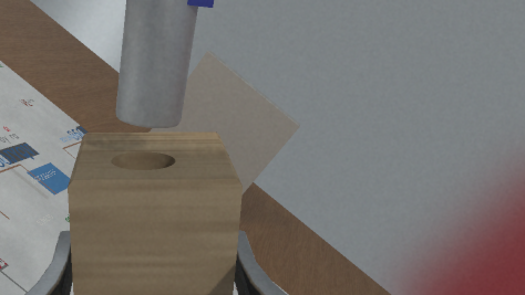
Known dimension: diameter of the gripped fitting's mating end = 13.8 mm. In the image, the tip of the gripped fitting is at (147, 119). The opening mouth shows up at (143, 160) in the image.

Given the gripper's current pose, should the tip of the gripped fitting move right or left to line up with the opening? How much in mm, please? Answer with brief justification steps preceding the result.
Tip at (147, 119), opening at (143, 160)
Gap along the axis ≈ 9.3 mm
Pushed straight in, it lands at (147, 162)
Its miss has a component of 4.3 px right
Scale that way ≈ 4.57 px/mm
Offset = 4.3 / 4.57 = 0.9 mm
=> left, 0.9 mm
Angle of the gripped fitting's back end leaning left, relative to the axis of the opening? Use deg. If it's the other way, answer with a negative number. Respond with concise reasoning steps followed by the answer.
Tip at (147, 119)
20 mm back along its center line: (160, 14)
If it were straight, that would be at (149, 13)
The difference has a component of 11.8 px right
At about 5.17 px/mm, that's 11.8 / 5.17 = 2.3 mm
Its back end leans asin(2.3 / 20) = 7° that way, so its tip points left
=> -7
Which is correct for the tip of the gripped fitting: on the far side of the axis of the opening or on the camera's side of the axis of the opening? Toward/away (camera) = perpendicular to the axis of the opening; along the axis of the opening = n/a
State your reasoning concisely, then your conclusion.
Tip at (147, 119), opening at (143, 160)
Gap along the axis ≈ 9.3 mm
Pushed straight in, it lands at (147, 162)
Its miss has a component of 2.3 px towards the camera
Scale that way ≈ 1.3 px/mm
Offset = 2.3 / 1.3 = 1.8 mm
=> camera's side
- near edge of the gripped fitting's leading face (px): (147, 127)
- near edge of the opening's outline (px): (143, 170)
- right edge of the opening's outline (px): (175, 160)
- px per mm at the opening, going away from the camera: 1.3
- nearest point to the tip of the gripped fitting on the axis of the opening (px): (143, 117)
